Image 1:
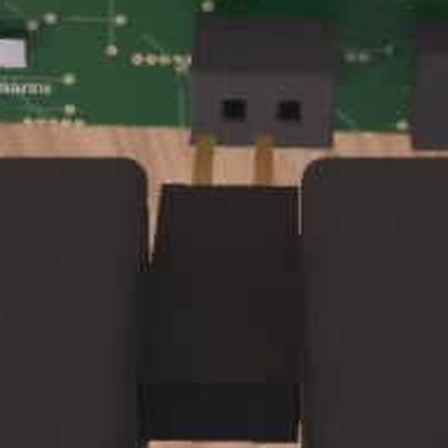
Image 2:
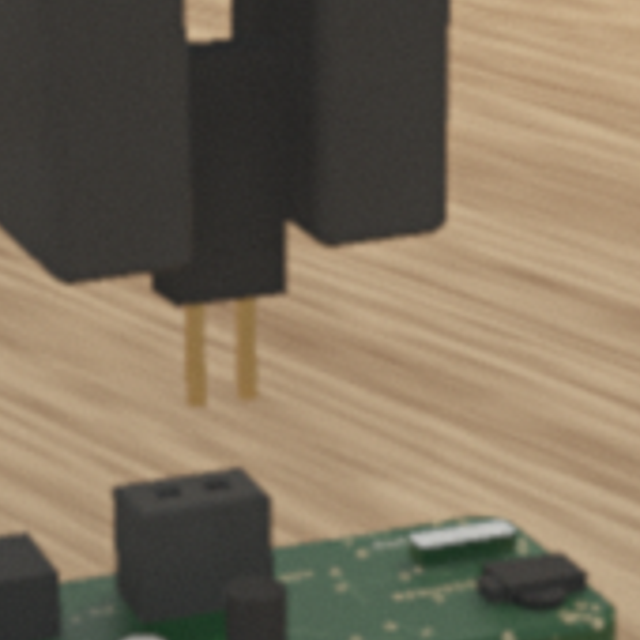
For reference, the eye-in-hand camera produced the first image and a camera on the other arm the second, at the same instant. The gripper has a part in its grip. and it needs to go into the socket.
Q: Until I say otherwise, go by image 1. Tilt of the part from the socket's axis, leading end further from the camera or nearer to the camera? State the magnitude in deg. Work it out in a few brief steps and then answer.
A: Leading end at (235, 142)
30 mm back along its center line: (220, 379)
If it were straight, that would be at (227, 364)
The difference has a component of 15.6 px further from the camera
At about 11.17 px/mm, that's 15.6 / 11.17 = 1.4 mm
Its rear end leans asin(1.4 / 30) = 3° that way, so its leading end points nearer to the camera
Final answer: 3° nearer
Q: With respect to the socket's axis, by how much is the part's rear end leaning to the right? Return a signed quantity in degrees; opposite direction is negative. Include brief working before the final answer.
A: Leading end at (235, 142)
30 mm back along its center line: (220, 379)
If it were straight, that would be at (227, 364)
The difference has a component of 6.8 px to the left
At about 14.19 px/mm, that's 6.8 / 14.19 = 0.5 mm
Its rear end leans asin(0.5 / 30) = 1° that way, so its leading end points to the right
Final answer: -1
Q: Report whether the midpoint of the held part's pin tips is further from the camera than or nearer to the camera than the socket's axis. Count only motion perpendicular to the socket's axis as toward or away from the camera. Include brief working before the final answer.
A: Image 1: leading end at (235, 142), socket at (262, 111)
Image 2: leading end at (221, 401), socket at (191, 488)
Let g be the gap along the axis, d the offset away from image 1's camera, and s the offset to the right in image 1
s ≈ -2.4 mm
In image 1 it looks 2.7 mm out along the axis: 0.51 g + 0.86 d + 0.01 s = 2.7
In image 2 it looks 8.1 mm out along the axis: 0.93 g + 0.35 d - 0.12 s = 8.1
Solving: g = 9.3 mm, d = -2.3 mm
Final answer: Nearer
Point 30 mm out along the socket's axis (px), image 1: (261, 311)
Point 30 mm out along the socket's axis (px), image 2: (184, 182)
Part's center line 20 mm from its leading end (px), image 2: (217, 190)
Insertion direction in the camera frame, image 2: [0.01, 0.92, 0.39]
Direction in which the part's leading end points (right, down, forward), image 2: [0.01, 0.94, 0.35]
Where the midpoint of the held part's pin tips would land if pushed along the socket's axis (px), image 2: (223, 493)
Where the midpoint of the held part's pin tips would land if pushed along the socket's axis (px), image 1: (237, 89)
